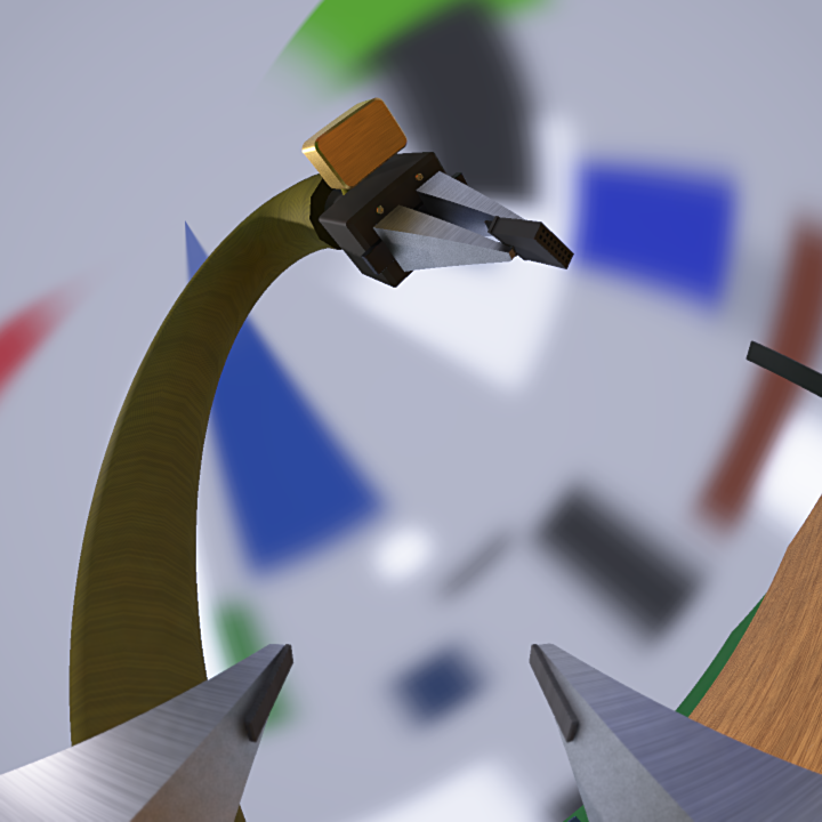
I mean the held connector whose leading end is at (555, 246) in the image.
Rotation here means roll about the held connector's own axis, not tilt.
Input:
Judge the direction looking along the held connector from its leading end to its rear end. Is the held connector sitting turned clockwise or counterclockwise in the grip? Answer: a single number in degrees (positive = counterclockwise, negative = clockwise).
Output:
+23
